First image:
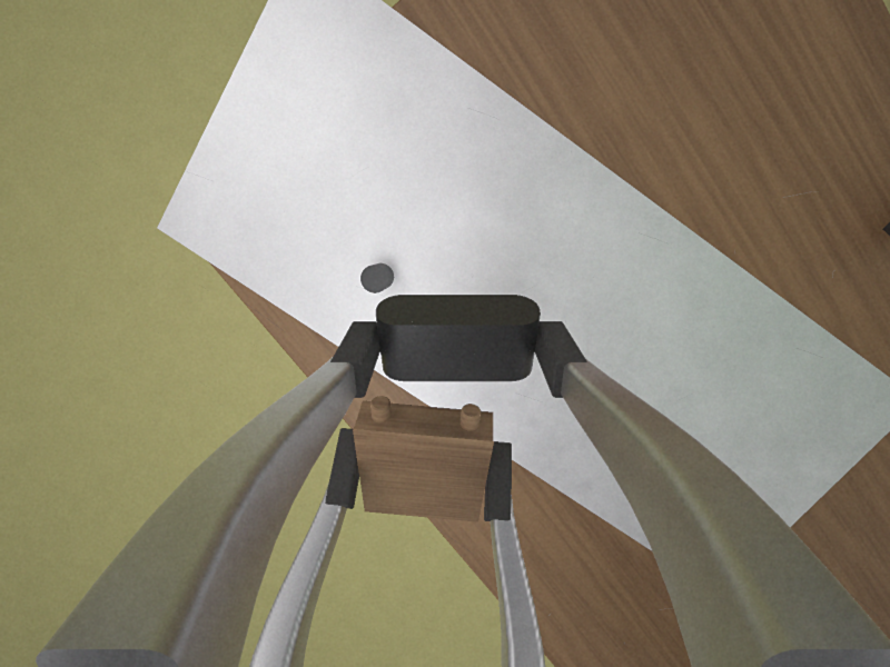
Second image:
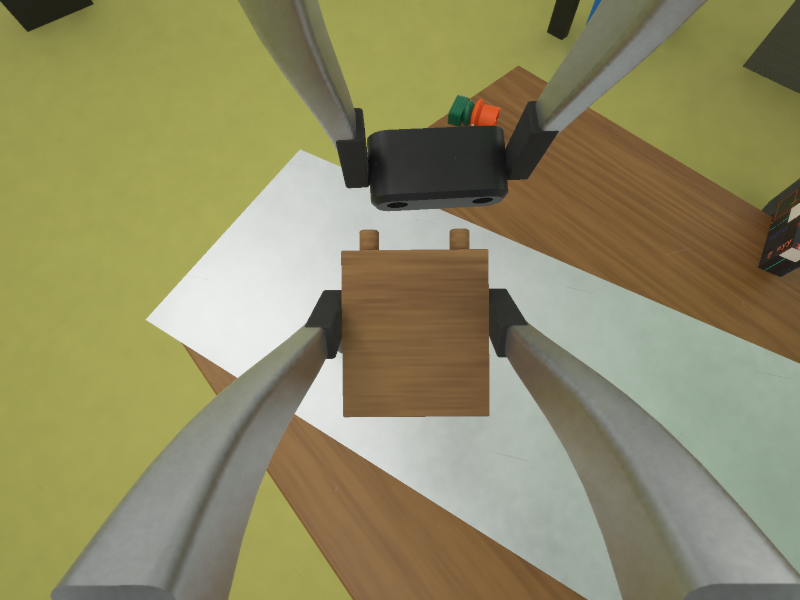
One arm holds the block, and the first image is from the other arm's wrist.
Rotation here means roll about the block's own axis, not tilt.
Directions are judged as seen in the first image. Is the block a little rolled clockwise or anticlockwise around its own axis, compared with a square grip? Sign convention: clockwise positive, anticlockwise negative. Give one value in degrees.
0
